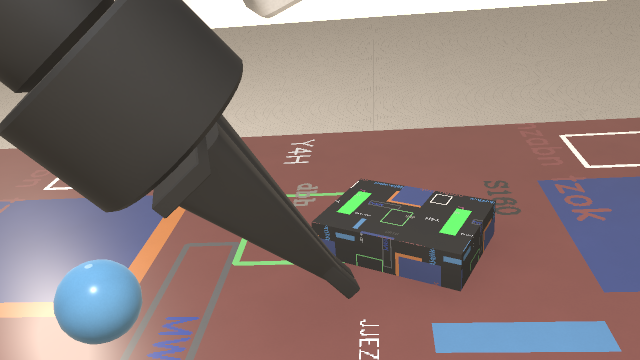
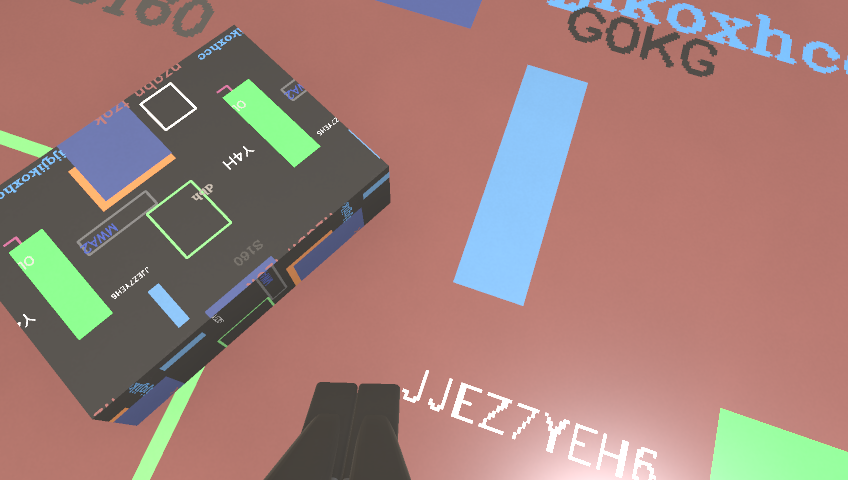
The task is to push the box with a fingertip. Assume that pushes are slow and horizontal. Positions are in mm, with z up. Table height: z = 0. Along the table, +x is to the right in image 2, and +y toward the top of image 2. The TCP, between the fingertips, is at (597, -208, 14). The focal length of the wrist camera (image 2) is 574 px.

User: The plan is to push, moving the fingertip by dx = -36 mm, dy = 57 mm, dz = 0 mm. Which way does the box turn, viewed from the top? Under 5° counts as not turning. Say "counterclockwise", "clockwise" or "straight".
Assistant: counterclockwise

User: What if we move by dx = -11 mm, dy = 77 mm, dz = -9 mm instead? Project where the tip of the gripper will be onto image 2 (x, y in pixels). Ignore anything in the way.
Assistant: (331, 116)

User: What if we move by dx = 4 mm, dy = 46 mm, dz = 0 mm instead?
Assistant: (382, 205)

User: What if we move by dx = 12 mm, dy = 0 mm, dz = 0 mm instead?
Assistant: (414, 397)
